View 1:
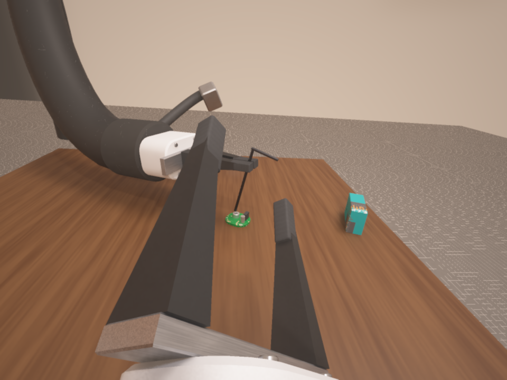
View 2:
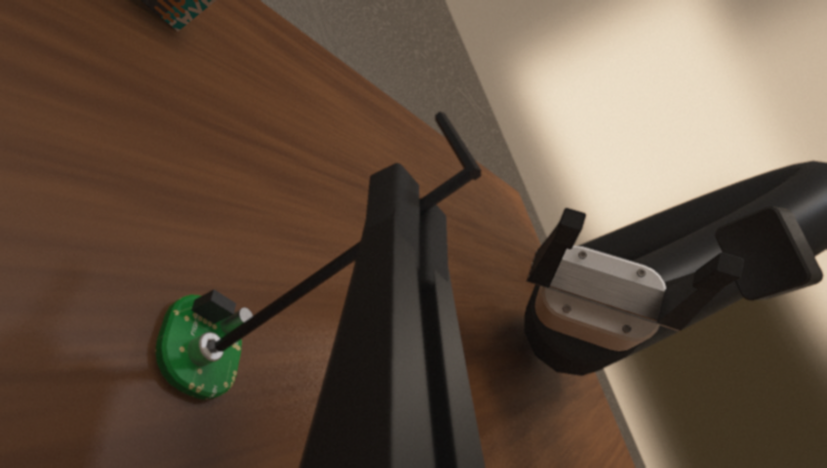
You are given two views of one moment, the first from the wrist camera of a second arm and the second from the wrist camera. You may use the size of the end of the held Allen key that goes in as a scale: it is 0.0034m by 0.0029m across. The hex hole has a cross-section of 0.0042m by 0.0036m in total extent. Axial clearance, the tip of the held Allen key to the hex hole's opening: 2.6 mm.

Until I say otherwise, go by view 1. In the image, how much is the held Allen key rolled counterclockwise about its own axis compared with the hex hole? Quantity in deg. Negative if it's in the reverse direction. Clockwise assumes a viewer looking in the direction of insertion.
0
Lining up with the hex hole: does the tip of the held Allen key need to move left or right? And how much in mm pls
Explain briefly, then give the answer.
Tip at (235, 210), hex hole at (236, 213)
Gap along the axis ≈ 2.6 mm
Pushed straight in, it lands at (235, 212)
Its miss has a component of 1.1 px left
Scale that way ≈ 0.84 px/mm
Offset = 1.1 / 0.84 = 1.3 mm
=> 1.3 mm right
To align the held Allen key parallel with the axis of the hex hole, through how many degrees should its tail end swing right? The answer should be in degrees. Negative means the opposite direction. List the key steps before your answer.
Tip at (235, 210)
50 mm back along its center line: (245, 175)
If it were straight, that would be at (236, 171)
The difference has a component of 8.7 px right
At about 0.91 px/mm, that's 8.7 / 0.91 = 9.6 mm
Its tail end leans asin(9.6 / 50) = 11° that way, so its tip points left
=> -11
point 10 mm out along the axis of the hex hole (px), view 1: (236, 205)
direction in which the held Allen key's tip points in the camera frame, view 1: [-0.26, 0.82, 0.51]
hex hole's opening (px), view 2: (212, 346)
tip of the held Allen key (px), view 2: (218, 347)
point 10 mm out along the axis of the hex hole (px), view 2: (239, 333)
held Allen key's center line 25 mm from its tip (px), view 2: (289, 297)
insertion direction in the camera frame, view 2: [-0.83, 0.41, 0.37]
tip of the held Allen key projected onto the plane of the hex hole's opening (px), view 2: (211, 350)
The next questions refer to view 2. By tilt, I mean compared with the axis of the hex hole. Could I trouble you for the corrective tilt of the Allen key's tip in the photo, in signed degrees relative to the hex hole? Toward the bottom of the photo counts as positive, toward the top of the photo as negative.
-8°
